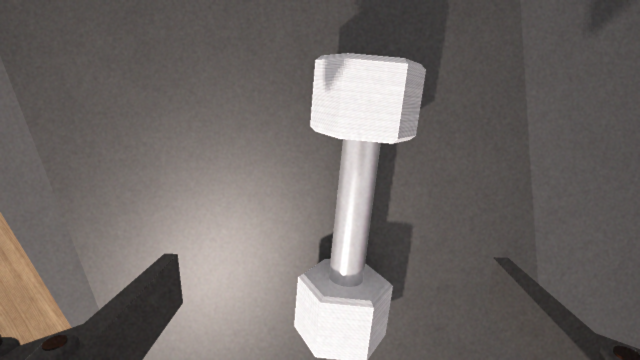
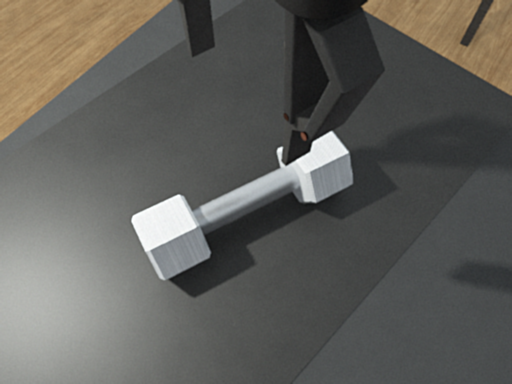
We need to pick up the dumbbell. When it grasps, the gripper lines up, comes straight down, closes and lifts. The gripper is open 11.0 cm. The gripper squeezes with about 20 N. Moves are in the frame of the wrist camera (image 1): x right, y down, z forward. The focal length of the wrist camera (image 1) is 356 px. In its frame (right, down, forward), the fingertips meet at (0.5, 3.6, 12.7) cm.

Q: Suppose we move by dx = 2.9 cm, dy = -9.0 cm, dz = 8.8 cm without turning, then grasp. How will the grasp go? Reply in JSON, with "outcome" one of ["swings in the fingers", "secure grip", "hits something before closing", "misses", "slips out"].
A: {"outcome": "slips out"}

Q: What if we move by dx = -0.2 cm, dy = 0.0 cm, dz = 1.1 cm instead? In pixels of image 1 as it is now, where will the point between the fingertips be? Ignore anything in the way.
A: (327, 273)

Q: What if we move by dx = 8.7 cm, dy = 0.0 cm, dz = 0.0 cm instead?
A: (577, 281)

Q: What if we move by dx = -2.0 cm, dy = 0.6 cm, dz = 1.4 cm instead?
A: (279, 285)
